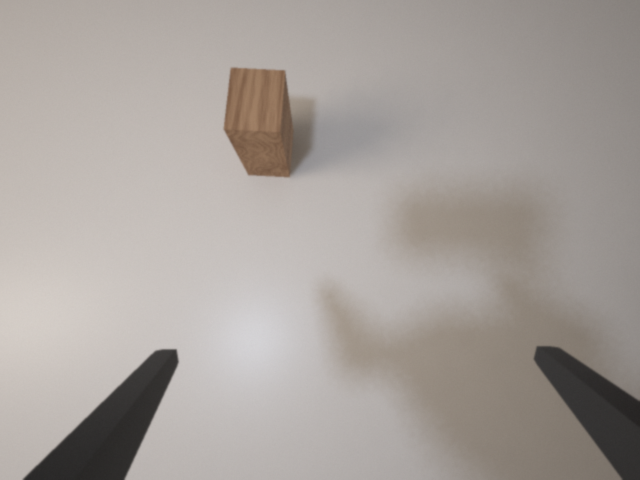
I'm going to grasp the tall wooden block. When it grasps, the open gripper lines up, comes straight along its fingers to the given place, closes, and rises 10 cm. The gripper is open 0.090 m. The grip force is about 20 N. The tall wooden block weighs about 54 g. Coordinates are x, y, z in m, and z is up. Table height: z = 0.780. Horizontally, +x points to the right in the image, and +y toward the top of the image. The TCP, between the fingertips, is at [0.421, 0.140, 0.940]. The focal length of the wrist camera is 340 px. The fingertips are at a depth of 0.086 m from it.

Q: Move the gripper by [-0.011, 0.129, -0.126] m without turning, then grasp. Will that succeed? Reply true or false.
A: false

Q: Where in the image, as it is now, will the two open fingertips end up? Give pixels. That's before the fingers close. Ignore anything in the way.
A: [251, 130] and [382, 130]

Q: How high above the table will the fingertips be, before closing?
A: 0.034 m

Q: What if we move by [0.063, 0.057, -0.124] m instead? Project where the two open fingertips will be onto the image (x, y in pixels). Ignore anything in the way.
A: [361, 233] and [500, 233]

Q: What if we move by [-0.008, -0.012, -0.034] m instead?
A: [192, 376] and [455, 374]

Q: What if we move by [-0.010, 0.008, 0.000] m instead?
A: [140, 320] and [491, 318]

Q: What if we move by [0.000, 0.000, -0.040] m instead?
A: [221, 339] and [466, 337]
